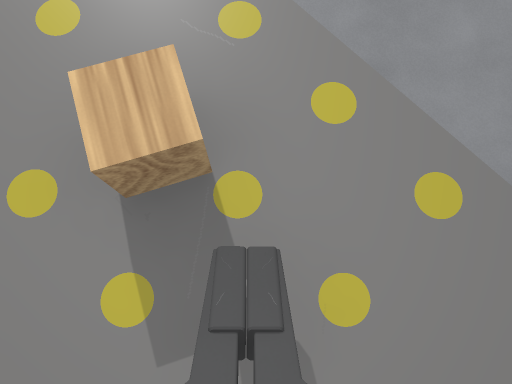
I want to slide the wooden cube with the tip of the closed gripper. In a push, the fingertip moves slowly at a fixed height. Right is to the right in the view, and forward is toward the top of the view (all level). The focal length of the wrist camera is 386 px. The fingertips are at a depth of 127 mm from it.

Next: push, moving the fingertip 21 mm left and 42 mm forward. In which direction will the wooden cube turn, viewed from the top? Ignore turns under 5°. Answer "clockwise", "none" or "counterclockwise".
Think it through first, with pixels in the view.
The push goes from [246, 261] to [187, 141].
In the view, it goes mostly up.
The center of mass is at [147, 127].
The push's line passes right of the center of mass.
Pushing up, right of the center of mass, turns it counterclockwise.
Answer: counterclockwise
